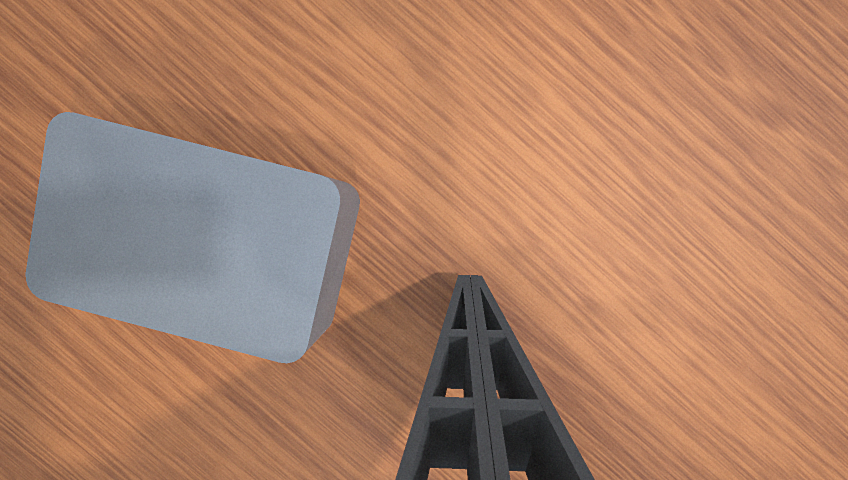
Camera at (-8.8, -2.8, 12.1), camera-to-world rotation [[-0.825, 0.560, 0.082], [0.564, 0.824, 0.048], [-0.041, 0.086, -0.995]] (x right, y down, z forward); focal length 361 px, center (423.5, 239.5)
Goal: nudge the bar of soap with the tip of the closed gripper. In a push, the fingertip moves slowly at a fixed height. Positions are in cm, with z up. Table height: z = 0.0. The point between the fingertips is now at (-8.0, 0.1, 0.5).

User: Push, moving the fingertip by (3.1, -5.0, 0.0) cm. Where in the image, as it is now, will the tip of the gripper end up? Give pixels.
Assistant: (304, 221)

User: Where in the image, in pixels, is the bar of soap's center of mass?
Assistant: (206, 236)

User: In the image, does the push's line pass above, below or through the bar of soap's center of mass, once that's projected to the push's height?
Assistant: Above it

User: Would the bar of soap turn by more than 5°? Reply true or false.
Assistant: true

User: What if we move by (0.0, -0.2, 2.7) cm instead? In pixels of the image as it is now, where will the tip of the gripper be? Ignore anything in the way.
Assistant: (472, 313)
